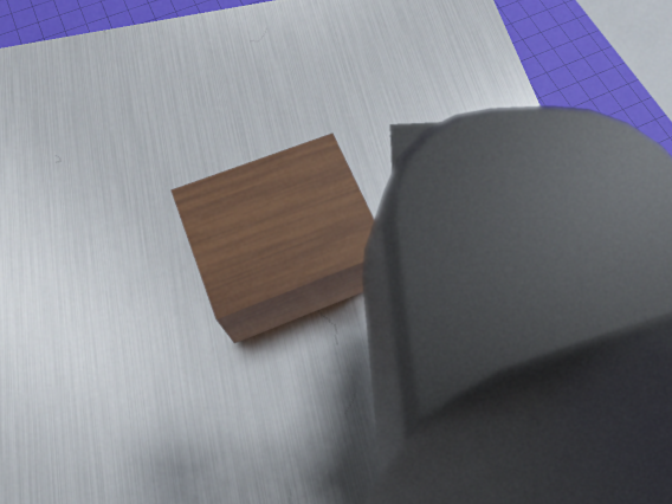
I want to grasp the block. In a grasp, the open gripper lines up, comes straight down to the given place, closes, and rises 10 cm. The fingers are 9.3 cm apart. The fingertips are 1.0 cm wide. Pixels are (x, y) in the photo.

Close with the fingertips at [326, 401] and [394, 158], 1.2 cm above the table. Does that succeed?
No.
